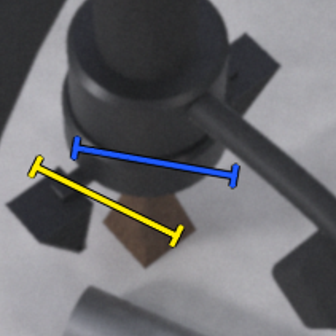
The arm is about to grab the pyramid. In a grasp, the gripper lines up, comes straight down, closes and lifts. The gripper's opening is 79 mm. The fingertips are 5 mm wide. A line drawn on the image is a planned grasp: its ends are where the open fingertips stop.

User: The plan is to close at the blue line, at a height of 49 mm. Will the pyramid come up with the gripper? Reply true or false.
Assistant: false
